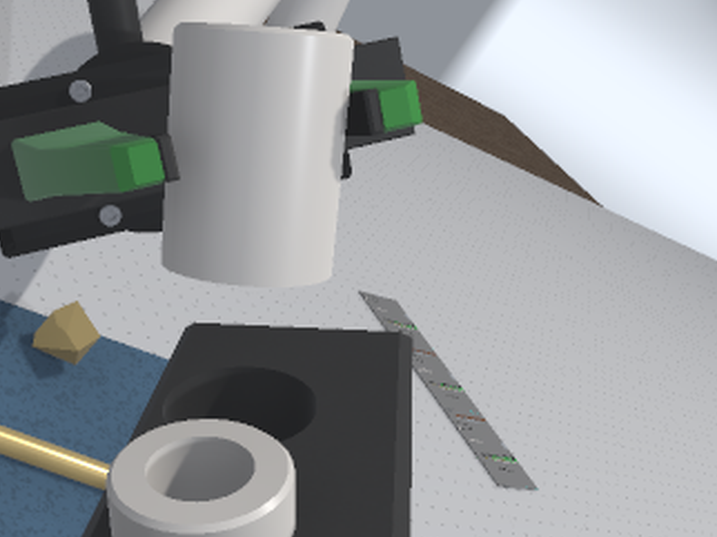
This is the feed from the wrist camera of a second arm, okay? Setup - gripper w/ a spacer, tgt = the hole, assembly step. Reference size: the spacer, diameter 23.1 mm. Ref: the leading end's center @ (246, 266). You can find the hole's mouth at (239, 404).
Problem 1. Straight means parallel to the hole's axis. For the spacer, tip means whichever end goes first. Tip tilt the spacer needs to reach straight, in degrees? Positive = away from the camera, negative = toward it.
+11°
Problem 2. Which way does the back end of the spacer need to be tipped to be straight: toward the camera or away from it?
The back end needs to be tipped toward the camera.
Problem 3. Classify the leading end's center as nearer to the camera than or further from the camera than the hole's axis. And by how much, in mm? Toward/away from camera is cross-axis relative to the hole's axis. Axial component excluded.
5.6 mm nearer
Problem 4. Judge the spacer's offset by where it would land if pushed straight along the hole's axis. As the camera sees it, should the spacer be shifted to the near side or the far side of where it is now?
the far side
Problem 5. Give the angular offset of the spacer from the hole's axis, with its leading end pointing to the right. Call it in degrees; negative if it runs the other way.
-6
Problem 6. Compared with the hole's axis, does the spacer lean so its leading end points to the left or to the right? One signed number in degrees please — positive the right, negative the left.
-6
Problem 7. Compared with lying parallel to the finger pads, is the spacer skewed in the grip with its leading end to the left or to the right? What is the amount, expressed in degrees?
15° left
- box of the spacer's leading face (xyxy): [161, 249, 331, 287]
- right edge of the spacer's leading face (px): (331, 272)
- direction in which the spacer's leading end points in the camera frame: [-0.07, 0.97, 0.23]
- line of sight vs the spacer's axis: 78°
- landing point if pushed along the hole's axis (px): (252, 424)
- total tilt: 12°
